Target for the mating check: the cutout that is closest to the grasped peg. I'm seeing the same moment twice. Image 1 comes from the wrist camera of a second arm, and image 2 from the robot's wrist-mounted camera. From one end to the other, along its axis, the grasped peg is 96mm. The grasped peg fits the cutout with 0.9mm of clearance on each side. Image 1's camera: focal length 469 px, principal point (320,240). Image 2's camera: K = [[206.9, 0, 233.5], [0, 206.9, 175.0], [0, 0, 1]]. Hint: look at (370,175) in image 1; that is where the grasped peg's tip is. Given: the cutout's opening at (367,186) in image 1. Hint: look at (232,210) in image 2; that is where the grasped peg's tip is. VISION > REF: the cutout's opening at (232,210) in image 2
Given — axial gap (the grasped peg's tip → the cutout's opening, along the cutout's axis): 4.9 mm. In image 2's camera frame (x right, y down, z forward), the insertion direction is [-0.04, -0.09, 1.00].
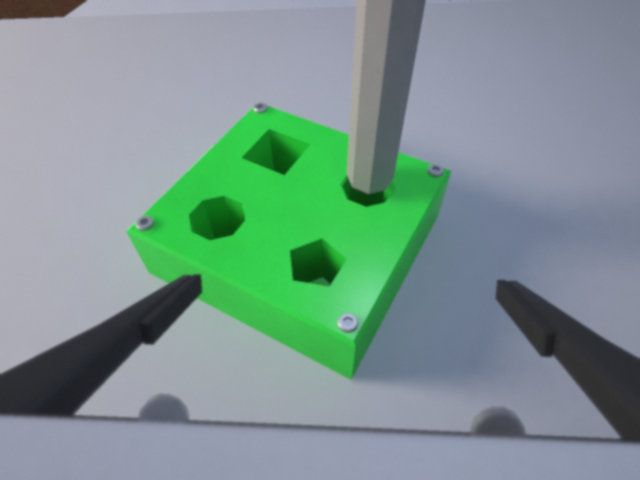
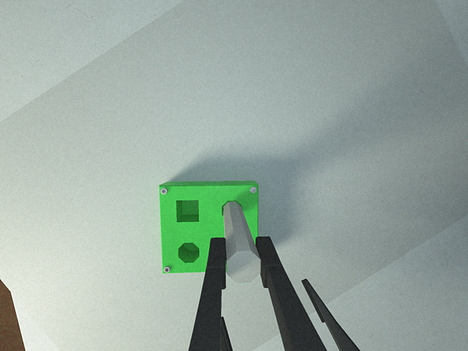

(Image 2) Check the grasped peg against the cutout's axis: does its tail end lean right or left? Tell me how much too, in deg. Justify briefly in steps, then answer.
Leading end at (232,210)
50 mm back along its center line: (236,230)
If it were straight, that would be at (234,228)
The difference has a component of 1.8 px right
At about 1.37 px/mm, that's 1.8 / 1.37 = 1.3 mm
Its tail end leans asin(1.3 / 50) = 1° that way, so its leading end points left
Answer: right, 1°
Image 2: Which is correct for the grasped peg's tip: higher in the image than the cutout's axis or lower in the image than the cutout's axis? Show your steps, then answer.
Leading end at (232,210), cutout at (232,210)
Gap along the axis ≈ 4.9 mm
Pushed straight in, it lands at (232,209)
Its miss has a component of 1.3 px up in the image
Scale that way ≈ 0.99 px/mm
Offset = 1.3 / 0.99 = 1.3 mm
Answer: higher
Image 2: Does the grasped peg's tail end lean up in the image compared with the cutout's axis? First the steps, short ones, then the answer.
Leading end at (232,210)
50 mm back along its center line: (236,230)
If it were straight, that would be at (234,228)
The difference has a component of 2.9 px down in the image
At about 1.34 px/mm, that's 2.9 / 1.34 = 2.2 mm
Its tail end leans asin(2.2 / 50) = 3° that way, so its leading end points up in the image
Answer: no
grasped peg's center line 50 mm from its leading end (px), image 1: (383,66)
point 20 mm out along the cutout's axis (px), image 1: (371,148)
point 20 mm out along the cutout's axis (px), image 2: (232,216)
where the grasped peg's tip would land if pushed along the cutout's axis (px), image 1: (369,184)
